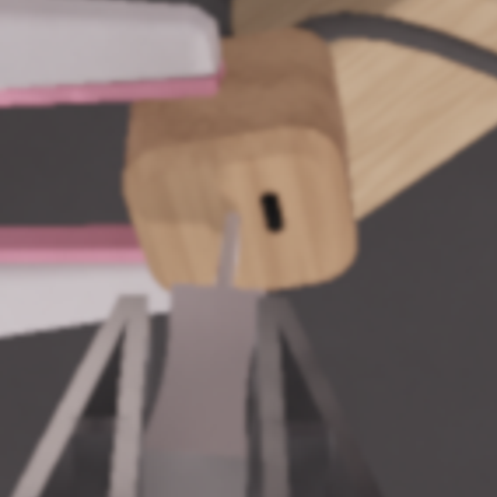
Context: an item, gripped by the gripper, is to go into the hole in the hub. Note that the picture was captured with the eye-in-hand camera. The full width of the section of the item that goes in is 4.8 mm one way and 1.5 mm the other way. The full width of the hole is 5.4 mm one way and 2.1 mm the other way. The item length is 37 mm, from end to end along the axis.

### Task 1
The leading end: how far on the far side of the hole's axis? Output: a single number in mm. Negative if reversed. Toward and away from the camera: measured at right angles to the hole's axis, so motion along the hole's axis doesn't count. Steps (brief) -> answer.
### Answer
Leading end at (232, 230), hole at (272, 212)
Gap along the axis ≈ 1.0 mm
Pushed straight in, it lands at (233, 224)
Its miss has a component of 11.5 px to the far side
Scale that way ≈ 8.07 px/mm
Offset = 11.5 / 8.07 = 1.4 mm
Answer: 1.4

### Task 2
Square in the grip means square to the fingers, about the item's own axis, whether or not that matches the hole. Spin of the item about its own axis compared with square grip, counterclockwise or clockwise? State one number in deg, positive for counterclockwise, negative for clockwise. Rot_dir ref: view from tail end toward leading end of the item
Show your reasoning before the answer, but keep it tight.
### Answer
Across its leading end, its midline runs from (225, 230) to (240, 231)
Square in the fingers, that would run from (225, 230) to (240, 231)
So it's rolled about 0°
Answer: 0

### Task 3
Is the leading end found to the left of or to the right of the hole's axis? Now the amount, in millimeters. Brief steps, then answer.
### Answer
Leading end at (232, 230), hole at (272, 212)
Gap along the axis ≈ 1.0 mm
Pushed straight in, it lands at (233, 224)
Its miss has a component of 39.6 px left
Scale that way ≈ 10.11 px/mm
Offset = 39.6 / 10.11 = 3.9 mm
Answer: left, 3.9 mm

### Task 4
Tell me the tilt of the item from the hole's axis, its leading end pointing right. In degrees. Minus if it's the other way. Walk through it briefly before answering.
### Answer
Leading end at (232, 230)
30 mm back along its center line: (200, 443)
If it were straight, that would be at (229, 451)
The difference has a component of 28.2 px left
At about 11.93 px/mm, that's 28.2 / 11.93 = 2.4 mm
Its tail end leans asin(2.4 / 30) = 5° that way, so its leading end points right
Answer: 5

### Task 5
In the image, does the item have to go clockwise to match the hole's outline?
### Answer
No.

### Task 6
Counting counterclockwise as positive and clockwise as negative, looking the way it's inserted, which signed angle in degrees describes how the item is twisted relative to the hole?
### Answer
-13°

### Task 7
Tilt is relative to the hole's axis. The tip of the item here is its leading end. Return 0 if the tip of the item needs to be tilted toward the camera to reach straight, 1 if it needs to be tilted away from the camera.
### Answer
0
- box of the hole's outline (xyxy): [258, 190, 286, 234]
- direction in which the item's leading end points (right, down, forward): [0.11, -0.67, 0.73]
